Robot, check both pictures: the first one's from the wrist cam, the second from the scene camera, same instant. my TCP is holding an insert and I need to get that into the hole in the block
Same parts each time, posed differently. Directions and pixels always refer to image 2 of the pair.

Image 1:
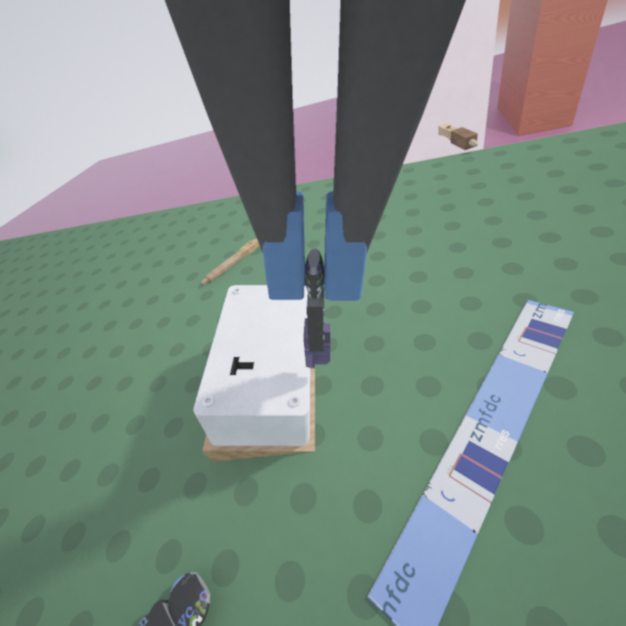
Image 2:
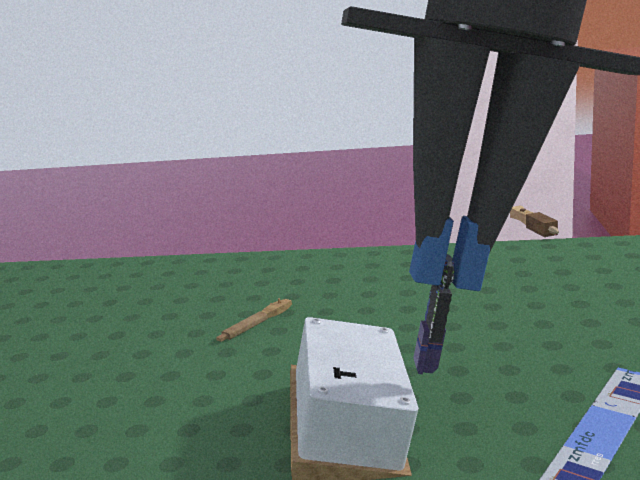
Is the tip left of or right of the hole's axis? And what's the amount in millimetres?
33.1 mm right
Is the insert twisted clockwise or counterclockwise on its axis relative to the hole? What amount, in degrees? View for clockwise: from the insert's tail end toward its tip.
1.7° clockwise
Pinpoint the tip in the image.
x=424, y=371
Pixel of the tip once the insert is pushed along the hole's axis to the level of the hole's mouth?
x=420, y=387

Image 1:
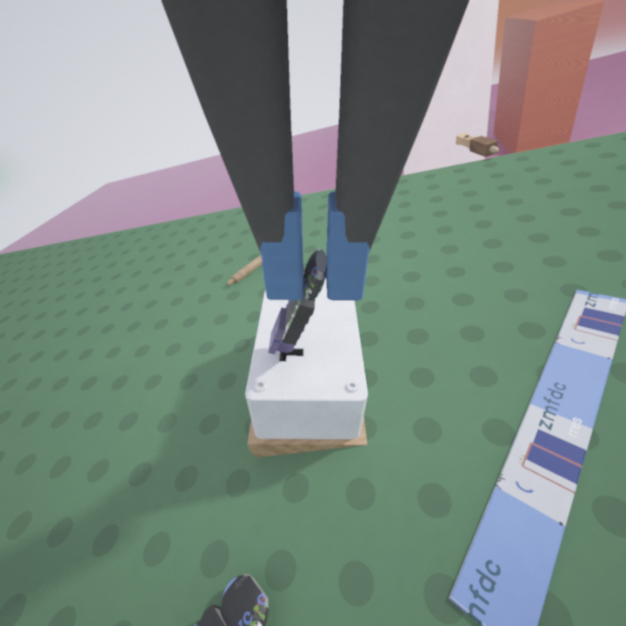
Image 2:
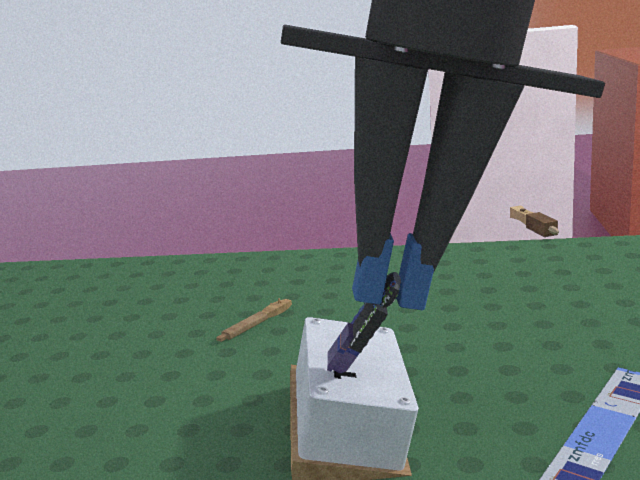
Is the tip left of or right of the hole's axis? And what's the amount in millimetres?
5.2 mm left
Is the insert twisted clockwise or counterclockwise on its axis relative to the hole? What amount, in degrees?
0.0°
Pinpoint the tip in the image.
x=333, y=368
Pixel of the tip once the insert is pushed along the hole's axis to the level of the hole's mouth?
x=333, y=371

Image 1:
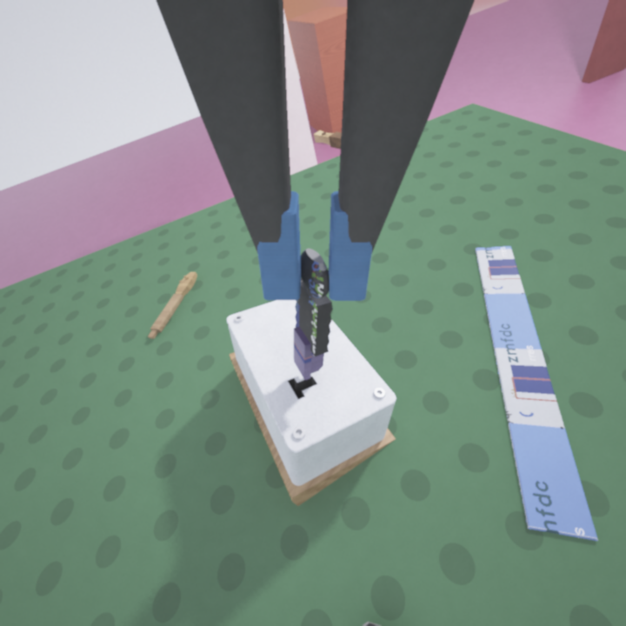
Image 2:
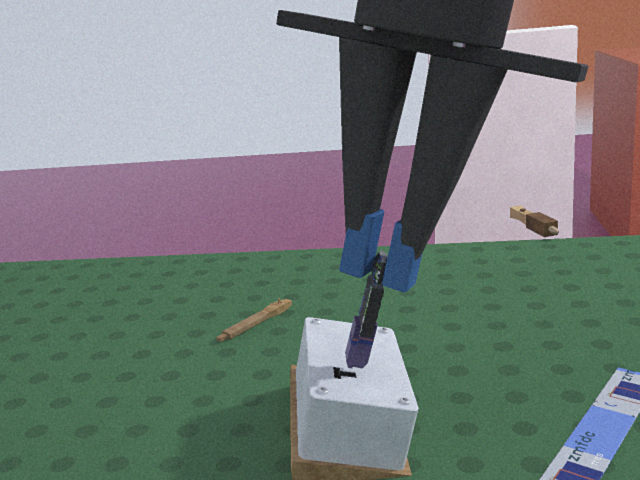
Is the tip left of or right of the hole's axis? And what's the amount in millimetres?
3.5 mm right
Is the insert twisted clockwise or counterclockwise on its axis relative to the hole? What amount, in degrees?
1.5° clockwise
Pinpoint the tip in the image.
x=354, y=365
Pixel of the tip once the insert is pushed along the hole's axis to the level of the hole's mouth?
x=353, y=371

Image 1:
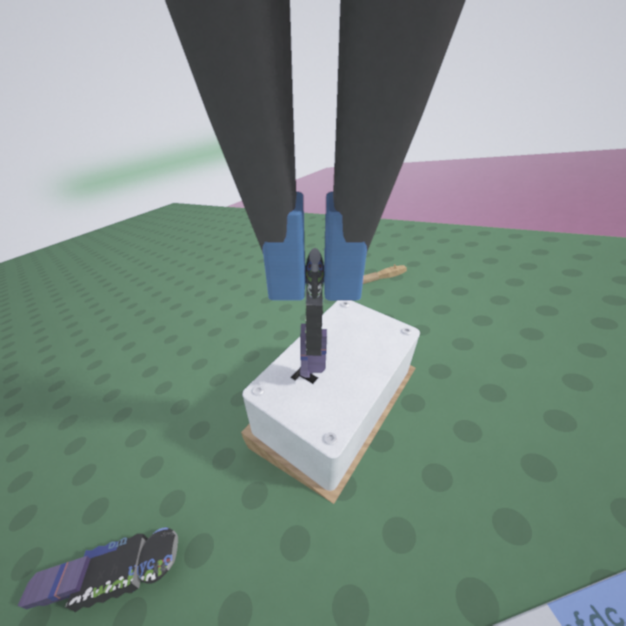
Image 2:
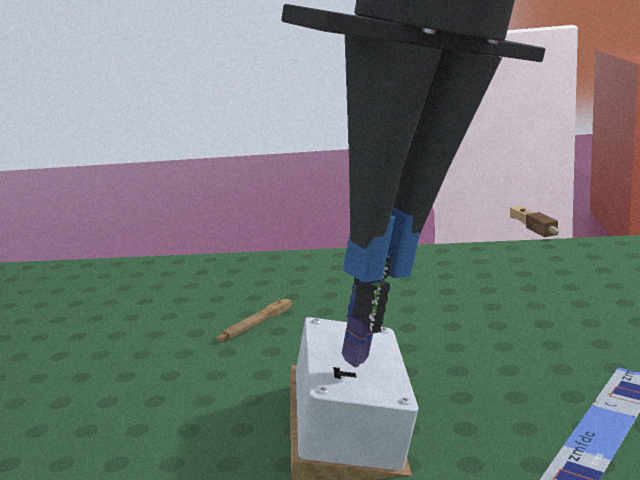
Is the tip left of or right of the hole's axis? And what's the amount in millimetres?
3.6 mm right
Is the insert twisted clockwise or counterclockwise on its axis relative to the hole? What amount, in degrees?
35.4° counterclockwise
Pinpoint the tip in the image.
x=355, y=363
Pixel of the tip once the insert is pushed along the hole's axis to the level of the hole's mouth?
x=353, y=375

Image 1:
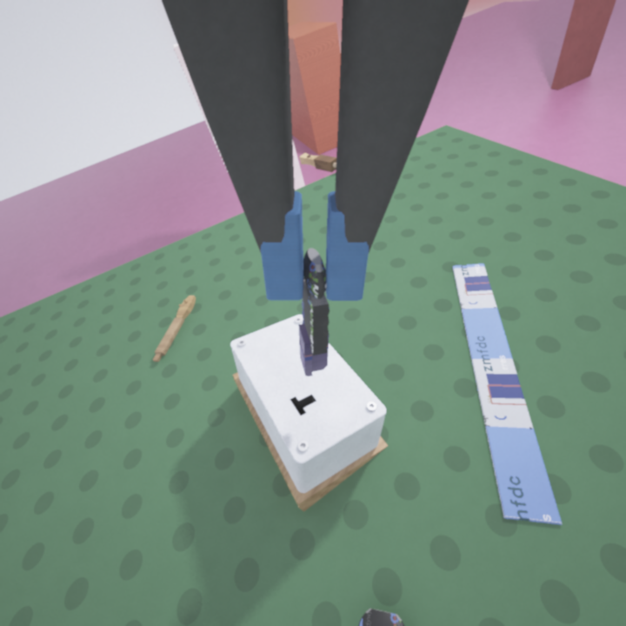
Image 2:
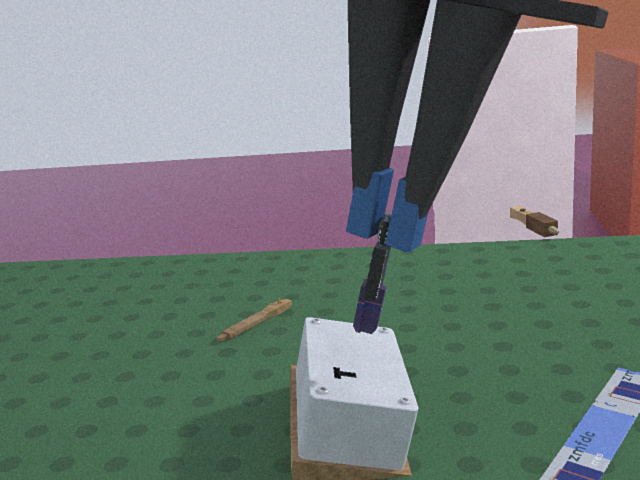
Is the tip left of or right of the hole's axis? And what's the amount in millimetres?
4.6 mm right
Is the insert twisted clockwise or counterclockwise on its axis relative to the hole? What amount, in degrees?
16.9° clockwise
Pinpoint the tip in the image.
x=364, y=331
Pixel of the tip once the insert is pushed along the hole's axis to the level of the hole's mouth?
x=355, y=376
